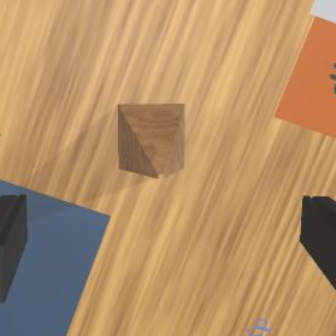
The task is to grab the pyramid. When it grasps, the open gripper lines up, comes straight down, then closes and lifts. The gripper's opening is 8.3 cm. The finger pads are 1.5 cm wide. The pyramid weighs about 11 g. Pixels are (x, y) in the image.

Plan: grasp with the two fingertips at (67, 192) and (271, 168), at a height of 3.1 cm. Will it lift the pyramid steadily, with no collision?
Yes
